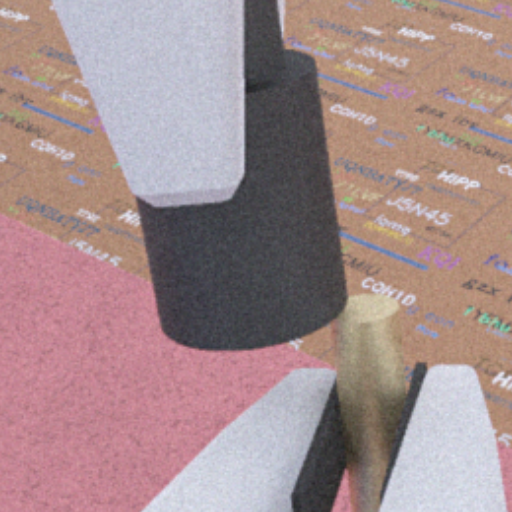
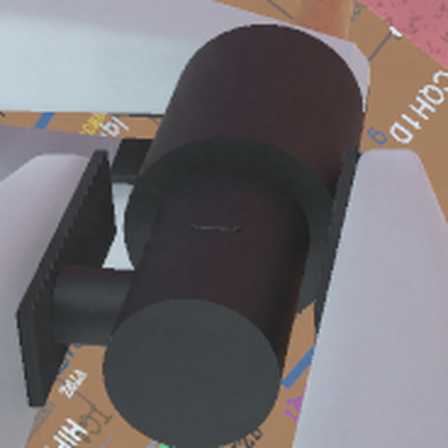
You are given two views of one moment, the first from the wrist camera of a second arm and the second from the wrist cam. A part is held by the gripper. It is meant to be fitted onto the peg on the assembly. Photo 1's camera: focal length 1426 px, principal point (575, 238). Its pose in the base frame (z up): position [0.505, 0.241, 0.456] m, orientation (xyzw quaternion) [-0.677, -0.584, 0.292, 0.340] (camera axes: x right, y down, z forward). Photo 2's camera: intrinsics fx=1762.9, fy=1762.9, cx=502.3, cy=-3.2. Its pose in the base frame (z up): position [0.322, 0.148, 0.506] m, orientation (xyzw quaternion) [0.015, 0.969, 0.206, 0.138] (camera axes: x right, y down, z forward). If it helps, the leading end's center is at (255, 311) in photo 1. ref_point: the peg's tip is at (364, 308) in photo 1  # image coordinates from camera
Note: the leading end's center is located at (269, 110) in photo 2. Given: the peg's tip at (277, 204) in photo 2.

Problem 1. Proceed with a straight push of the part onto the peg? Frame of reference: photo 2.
No. Move the part 3.1 mm right and 10.4 mm away from the camera. Then guide it straight on.
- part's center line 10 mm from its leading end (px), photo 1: (240, 219)
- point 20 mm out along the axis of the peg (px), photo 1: (345, 119)
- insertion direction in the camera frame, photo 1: [0.04, 0.93, 0.37]
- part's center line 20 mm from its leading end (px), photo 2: (240, 207)
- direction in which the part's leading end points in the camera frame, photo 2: [0.00, -0.37, 0.93]
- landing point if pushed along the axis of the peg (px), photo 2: (270, 108)
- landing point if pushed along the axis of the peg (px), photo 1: (256, 315)
